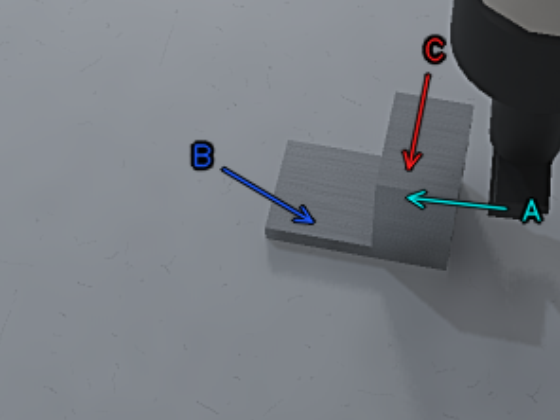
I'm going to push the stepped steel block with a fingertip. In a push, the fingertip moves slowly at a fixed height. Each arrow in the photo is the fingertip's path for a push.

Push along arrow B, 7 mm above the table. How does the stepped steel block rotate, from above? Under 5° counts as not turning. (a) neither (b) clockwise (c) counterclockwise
c
